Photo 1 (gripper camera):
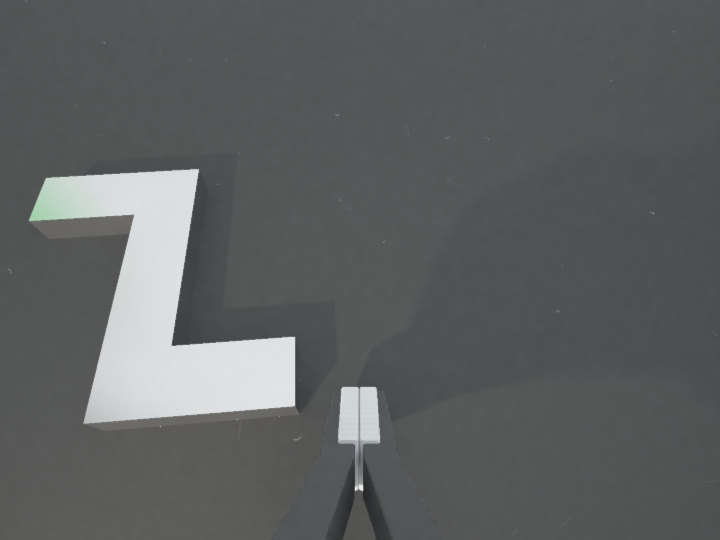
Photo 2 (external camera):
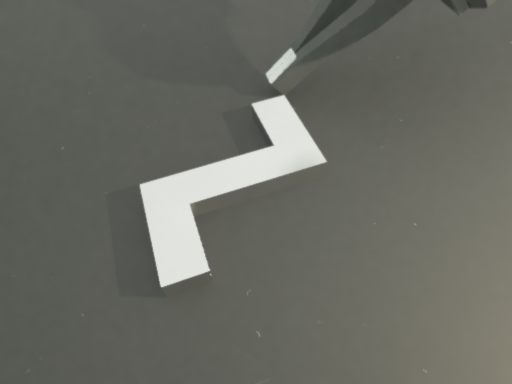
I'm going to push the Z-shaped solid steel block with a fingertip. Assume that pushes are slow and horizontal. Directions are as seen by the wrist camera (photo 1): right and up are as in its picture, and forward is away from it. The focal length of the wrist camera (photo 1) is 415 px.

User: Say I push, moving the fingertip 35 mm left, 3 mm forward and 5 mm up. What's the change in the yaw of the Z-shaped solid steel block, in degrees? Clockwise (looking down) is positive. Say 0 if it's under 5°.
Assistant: 9
